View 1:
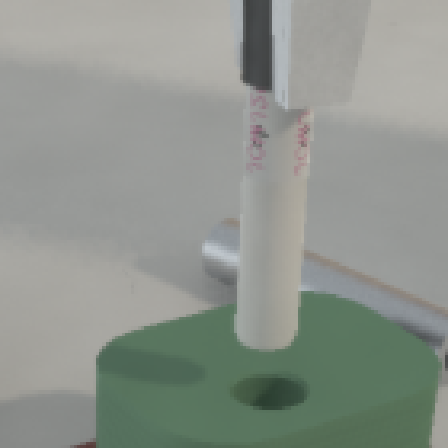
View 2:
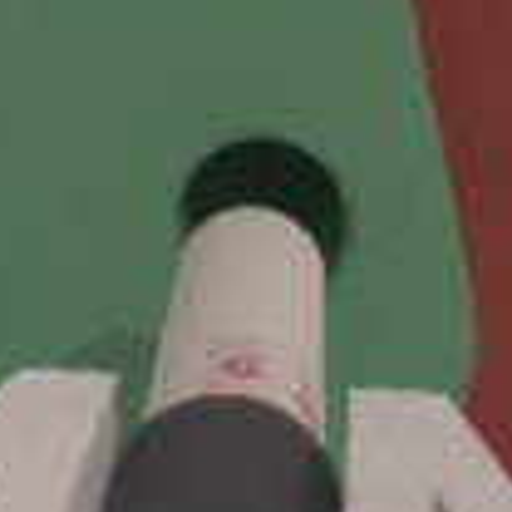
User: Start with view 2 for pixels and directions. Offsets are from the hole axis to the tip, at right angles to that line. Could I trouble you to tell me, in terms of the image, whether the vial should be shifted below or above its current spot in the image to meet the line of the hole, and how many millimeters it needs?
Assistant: Above, 0.9 mm

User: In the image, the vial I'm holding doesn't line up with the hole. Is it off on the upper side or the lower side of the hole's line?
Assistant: lower
